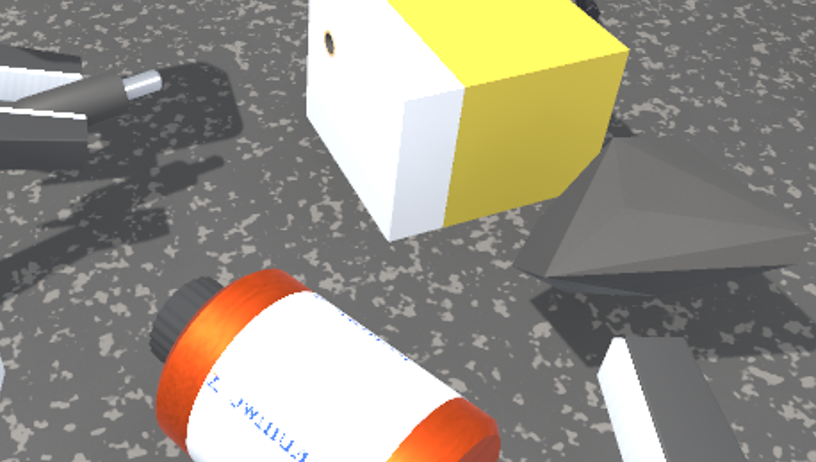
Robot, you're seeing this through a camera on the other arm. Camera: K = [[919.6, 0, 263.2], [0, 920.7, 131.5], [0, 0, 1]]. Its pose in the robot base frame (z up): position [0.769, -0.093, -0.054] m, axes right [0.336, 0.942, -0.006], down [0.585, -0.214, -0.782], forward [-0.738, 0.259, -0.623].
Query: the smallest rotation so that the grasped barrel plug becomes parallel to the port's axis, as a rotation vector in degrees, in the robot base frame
[-1, 0, -10]
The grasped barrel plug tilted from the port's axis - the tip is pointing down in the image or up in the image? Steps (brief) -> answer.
Tip at [159, 78]
20 mm back along its center line: [86, 102]
If it were straight, that would be at [82, 94]
The difference has a component of 8.6 px down in the image
At about 3.97 px/mm, that's 8.6 / 3.97 = 2.2 mm
Its rear end leans asin(2.2 / 20) = 6° that way, so its tip points up in the image
Answer: up
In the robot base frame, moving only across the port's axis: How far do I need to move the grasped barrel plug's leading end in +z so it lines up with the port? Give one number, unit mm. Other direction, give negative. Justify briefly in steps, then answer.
Move down in the image ≈ -0.1 mm, along [0.58, 0.00, -0.81]
Move away from the camera ≈ 0.2 mm, along [-0.81, 0.00, -0.58]
z: -0.1 × -0.81 + 0.2 × -0.58 = 0.0 mm
Answer: 0.0
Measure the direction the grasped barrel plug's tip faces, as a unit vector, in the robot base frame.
[-0.17, 0.98, 0.01]
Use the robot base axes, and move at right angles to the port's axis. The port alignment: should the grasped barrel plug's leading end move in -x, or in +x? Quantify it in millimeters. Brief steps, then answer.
Move down in the image ≈ -0.1 mm, along [0.58, 0.00, -0.81]
Move away from the camera ≈ 0.2 mm, along [-0.81, 0.00, -0.58]
x: -0.1 × 0.58 + 0.2 × -0.81 = -0.2 mm
Answer: 0.2 mm -x
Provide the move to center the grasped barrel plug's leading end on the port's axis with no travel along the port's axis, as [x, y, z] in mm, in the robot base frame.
[-0.2, 0.0, 0.0]
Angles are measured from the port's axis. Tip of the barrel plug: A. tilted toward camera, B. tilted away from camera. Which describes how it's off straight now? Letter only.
B
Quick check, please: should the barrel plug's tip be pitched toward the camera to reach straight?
Yes
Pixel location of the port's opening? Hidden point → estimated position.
[329, 43]
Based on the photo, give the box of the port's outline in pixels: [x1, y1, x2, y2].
[325, 32, 333, 54]
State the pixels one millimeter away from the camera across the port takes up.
1.3
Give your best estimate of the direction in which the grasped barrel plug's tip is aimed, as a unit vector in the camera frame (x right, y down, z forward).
[0.87, -0.32, 0.38]
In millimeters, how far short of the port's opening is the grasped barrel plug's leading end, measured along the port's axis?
48.0 mm
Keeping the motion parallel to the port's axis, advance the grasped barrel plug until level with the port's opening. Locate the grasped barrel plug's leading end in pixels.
[329, 43]
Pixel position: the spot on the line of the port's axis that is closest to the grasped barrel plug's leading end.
[159, 78]
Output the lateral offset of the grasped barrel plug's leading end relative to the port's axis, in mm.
0.2
